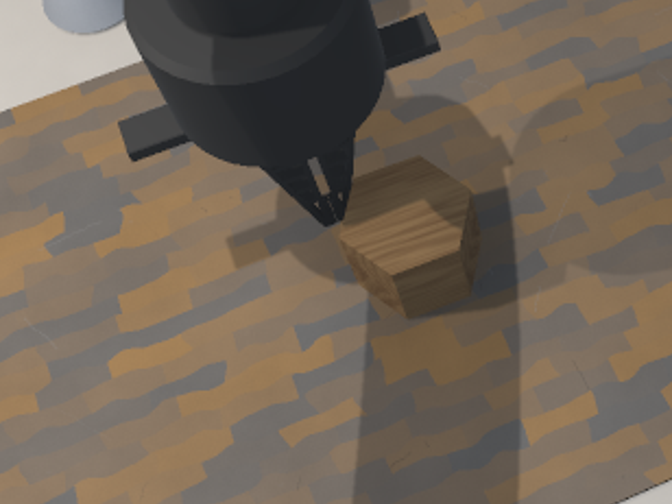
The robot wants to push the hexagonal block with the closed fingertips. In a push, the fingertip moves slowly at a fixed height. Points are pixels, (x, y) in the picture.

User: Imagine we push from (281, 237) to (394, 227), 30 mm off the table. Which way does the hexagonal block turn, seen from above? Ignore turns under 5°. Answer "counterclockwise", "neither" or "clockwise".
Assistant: neither
